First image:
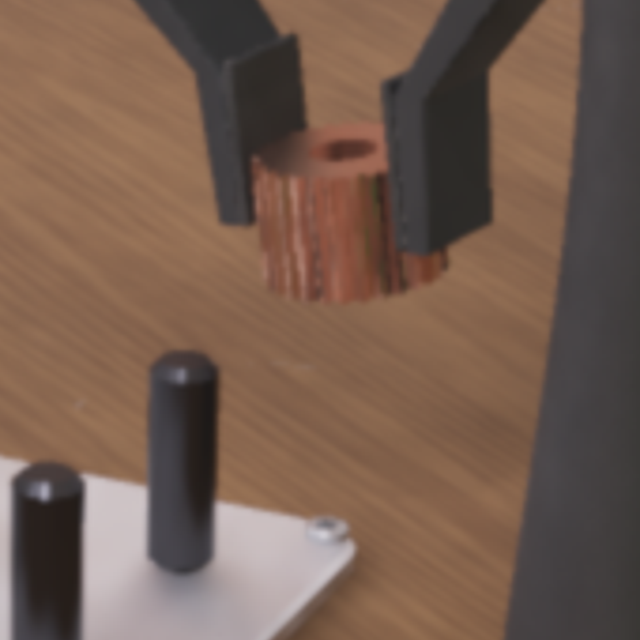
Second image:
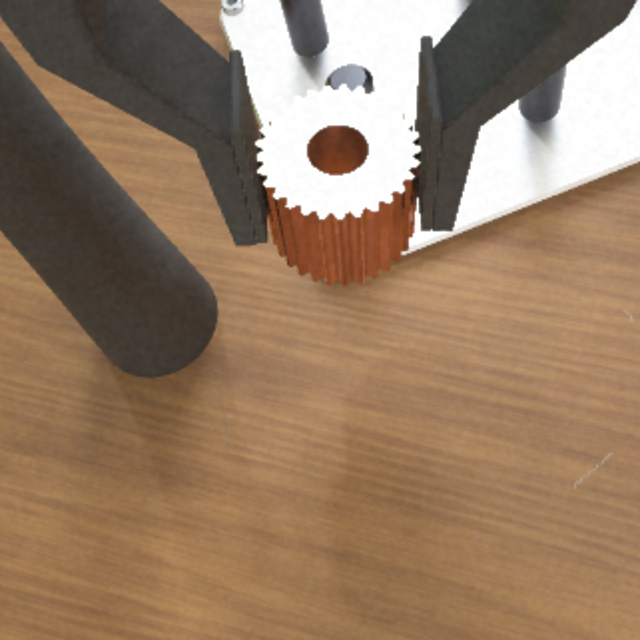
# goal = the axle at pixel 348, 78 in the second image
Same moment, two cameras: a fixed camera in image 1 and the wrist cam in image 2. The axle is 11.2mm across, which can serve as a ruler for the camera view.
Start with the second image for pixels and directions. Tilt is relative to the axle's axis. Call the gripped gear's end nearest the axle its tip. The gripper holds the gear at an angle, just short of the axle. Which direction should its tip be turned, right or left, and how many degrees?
Right, 7.2 degrees
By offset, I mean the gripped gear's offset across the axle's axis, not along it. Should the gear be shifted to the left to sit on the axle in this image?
No
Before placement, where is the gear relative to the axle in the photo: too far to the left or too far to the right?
It's too far to the left.
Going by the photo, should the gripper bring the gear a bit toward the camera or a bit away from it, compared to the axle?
A bit away from the camera, 39 mm.
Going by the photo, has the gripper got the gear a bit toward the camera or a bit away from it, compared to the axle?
A bit toward the camera, 39 mm.
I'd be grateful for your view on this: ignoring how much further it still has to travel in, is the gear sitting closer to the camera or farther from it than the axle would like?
closer
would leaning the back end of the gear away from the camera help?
no
